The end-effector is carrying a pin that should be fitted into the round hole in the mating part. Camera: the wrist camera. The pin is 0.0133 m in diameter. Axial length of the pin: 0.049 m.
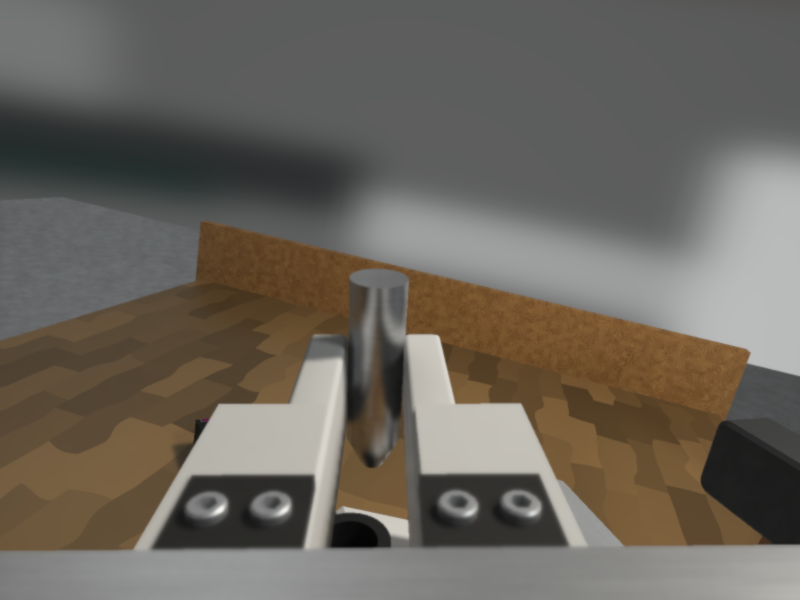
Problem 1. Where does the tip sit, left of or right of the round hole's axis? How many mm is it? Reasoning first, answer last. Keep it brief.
Tip at (372, 460), round hole at (348, 541)
Gap along the axis ≈ 17.8 mm
Pushed straight in, it lands at (371, 518)
Its miss has a component of 23.3 px right
Scale that way ≈ 3.89 px/mm
Offset = 23.3 / 3.89 = 6.0 mm
Answer: 6.0 mm right
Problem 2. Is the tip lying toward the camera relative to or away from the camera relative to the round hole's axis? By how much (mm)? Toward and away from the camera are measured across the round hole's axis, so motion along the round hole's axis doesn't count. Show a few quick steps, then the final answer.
Tip at (372, 460), round hole at (348, 541)
Gap along the axis ≈ 17.8 mm
Pushed straight in, it lands at (371, 518)
Its miss has a component of 22.8 px away from the camera
Scale that way ≈ 2.76 px/mm
Offset = 22.8 / 2.76 = 8.3 mm
Answer: 8.3 mm away
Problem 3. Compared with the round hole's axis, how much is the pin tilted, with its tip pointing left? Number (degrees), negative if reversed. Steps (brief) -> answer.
Tip at (372, 460)
30 mm back along its center line: (376, 355)
If it were straight, that would be at (372, 353)
The difference has a component of 3.2 px right
At about 4.23 px/mm, that's 3.2 / 4.23 = 0.8 mm
Its back end leans asin(0.8 / 30) = 2° that way, so its tip points left
Answer: 2
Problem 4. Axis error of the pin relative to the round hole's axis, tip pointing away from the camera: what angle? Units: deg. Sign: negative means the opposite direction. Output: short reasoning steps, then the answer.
Tip at (372, 460)
30 mm back along its center line: (376, 355)
If it were straight, that would be at (372, 353)
The difference has a component of 2.2 px toward the camera
At about 1.76 px/mm, that's 2.2 / 1.76 = 1.2 mm
Its back end leans asin(1.2 / 30) = 2° that way, so its tip points away from the camera
Answer: 2
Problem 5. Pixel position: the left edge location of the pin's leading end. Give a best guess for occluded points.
(361, 460)
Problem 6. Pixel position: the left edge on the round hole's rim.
(318, 542)
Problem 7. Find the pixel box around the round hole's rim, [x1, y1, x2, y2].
[318, 521, 377, 564]
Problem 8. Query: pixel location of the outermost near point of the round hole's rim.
(347, 564)
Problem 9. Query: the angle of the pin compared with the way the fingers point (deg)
87
